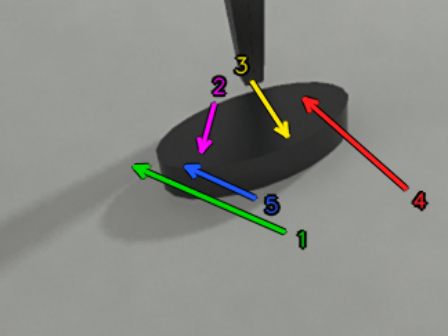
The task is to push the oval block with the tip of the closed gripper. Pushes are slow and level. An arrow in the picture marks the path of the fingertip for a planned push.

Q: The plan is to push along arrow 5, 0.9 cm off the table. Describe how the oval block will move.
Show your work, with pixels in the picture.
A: The push goes from (254, 197) to (186, 166).
In the picture, it goes mostly left.
The center of mass is at (259, 135).
The push's line passes below the center of mass.
Pushing left, below the center of mass, turns it clockwise.
Answer: It slides, and turns clockwise by about 20° (seen from above).
